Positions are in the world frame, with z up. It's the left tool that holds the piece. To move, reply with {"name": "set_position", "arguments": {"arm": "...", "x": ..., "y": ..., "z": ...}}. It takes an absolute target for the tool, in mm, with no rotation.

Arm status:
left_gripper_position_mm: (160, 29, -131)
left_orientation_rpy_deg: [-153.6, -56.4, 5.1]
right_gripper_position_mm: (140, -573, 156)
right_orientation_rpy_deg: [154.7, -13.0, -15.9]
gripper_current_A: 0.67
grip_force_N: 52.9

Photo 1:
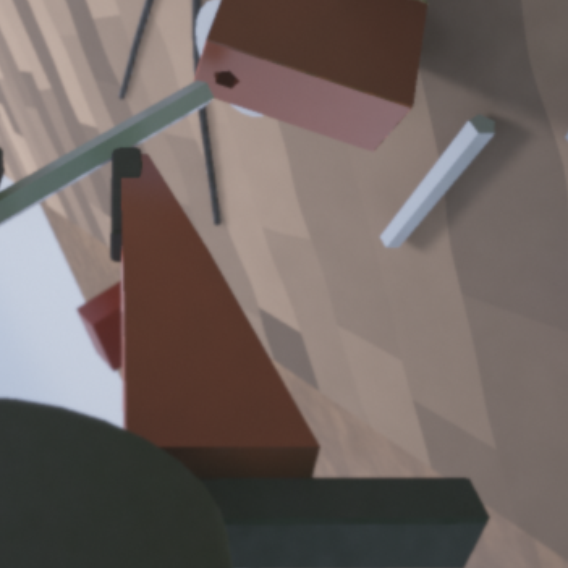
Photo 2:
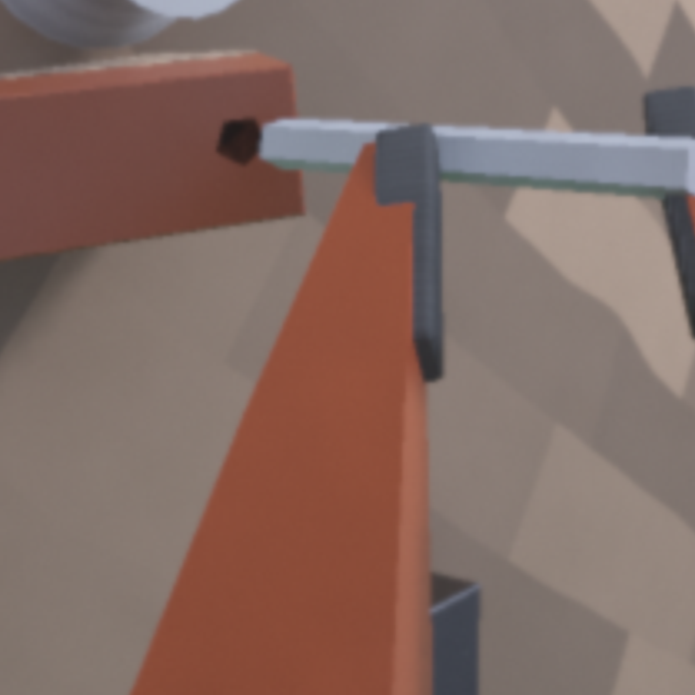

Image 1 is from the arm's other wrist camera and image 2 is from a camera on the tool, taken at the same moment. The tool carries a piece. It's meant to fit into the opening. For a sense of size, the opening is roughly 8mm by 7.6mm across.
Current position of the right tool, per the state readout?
(140, -573, 156)
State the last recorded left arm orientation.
[-153.6, -56.4, 5.1]
